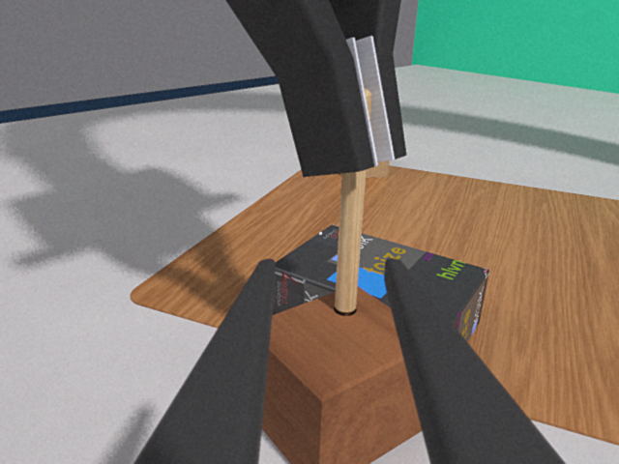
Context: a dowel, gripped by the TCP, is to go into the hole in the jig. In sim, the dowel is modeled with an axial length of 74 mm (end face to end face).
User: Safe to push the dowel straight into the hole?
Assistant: Yes. It's lined up and straight, so guide it straight in.

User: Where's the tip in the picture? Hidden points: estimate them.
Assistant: [345, 309]

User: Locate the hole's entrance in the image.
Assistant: [345, 309]

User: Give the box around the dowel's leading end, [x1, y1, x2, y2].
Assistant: [338, 305, 351, 313]

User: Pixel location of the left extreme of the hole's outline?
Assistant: [333, 308]

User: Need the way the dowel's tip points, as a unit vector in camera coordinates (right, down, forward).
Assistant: [-0.03, 0.91, 0.42]

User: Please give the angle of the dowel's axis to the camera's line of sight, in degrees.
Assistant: 56

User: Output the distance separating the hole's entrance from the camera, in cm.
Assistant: 18.3 cm

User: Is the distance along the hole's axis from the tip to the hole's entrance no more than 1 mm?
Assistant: yes

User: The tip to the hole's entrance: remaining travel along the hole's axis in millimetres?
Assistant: 0.1 mm

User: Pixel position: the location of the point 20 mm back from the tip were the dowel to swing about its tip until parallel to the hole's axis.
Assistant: [348, 257]

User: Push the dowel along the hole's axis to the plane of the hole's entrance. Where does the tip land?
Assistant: [345, 309]
